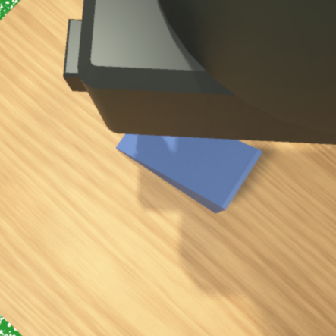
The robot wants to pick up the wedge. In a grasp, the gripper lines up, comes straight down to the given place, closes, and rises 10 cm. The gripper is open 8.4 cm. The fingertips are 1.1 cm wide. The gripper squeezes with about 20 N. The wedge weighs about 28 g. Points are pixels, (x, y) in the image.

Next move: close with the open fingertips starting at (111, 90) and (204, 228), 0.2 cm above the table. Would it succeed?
No.
